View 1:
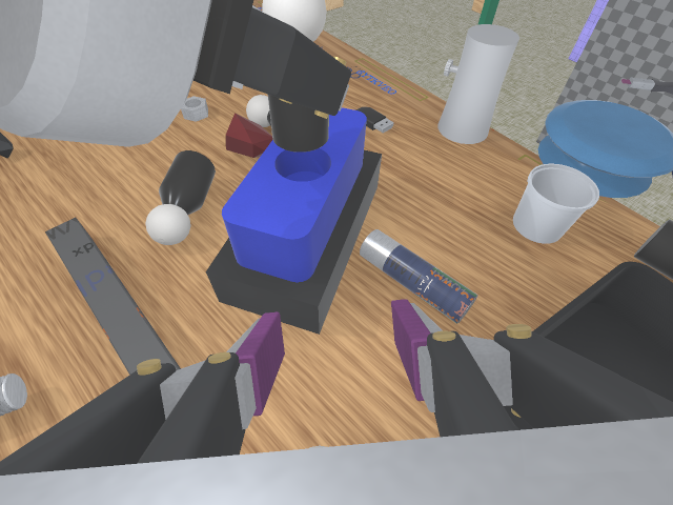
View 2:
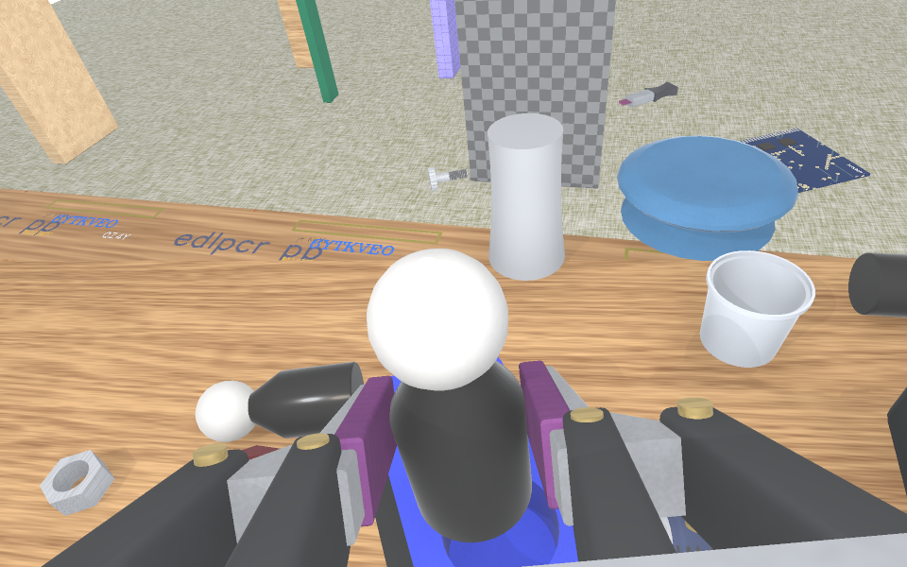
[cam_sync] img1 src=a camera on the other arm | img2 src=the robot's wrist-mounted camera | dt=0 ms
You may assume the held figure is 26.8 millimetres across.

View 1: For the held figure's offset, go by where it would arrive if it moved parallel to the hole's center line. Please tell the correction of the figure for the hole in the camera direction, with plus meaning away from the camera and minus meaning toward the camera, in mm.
-7.4 mm
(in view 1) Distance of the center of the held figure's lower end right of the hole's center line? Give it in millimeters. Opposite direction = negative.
-0.3
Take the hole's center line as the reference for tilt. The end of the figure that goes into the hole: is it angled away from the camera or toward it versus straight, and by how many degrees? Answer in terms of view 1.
Toward the camera, 4°
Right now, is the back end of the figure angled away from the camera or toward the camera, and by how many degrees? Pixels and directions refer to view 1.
Away from the camera, 4 degrees
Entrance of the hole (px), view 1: (303, 162)
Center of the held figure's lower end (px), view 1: (300, 137)
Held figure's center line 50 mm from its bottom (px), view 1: (294, 20)
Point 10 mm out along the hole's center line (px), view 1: (301, 145)
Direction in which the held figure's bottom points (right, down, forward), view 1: [-0.02, 0.68, 0.73]
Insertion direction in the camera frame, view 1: [-0.01, 0.62, 0.78]
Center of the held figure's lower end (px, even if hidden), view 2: (473, 485)
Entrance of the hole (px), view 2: (499, 525)
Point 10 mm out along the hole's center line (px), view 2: (497, 505)
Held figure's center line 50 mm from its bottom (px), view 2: (440, 330)
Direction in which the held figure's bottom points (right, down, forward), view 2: [0.14, 0.77, 0.62]
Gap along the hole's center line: 9.4 mm
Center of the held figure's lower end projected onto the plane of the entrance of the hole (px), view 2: (476, 504)
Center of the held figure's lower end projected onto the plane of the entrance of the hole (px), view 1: (301, 153)
